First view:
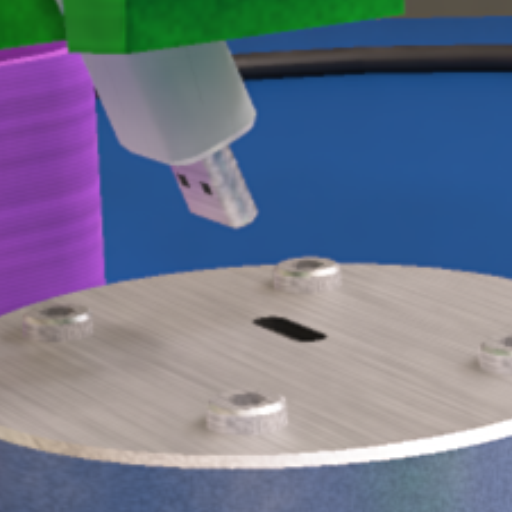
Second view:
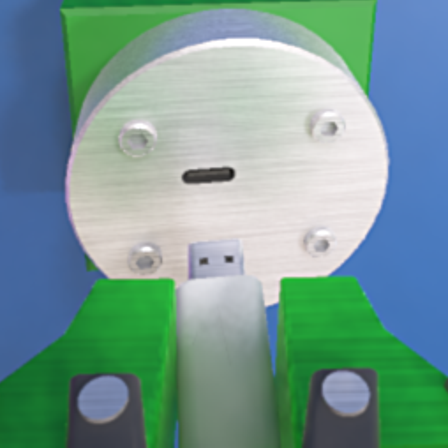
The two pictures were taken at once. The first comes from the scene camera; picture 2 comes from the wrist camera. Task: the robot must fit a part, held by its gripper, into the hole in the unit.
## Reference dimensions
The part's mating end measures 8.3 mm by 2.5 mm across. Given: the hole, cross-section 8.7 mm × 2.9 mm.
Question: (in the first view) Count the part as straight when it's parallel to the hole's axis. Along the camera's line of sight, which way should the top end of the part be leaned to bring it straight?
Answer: Away from the camera
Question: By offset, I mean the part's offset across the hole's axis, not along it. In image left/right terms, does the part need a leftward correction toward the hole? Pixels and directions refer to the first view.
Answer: No
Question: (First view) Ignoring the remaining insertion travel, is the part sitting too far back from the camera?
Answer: No.
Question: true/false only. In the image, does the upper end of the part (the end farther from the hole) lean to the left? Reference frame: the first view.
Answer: true
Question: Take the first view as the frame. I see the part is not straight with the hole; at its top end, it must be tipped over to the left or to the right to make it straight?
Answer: It must be tipped to the right.
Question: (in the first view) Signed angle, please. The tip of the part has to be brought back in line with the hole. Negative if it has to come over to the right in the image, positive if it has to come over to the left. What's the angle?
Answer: 19°
